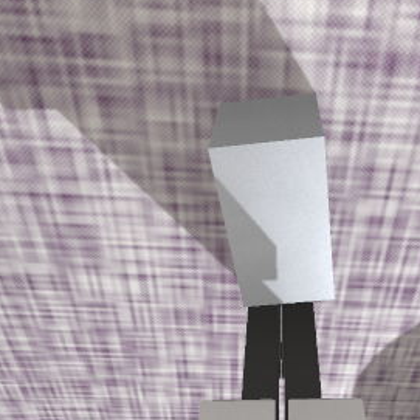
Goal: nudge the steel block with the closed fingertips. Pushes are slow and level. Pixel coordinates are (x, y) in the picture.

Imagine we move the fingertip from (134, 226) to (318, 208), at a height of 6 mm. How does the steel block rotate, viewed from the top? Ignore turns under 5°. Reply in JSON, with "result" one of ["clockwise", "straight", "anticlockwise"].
{"result": "anticlockwise"}
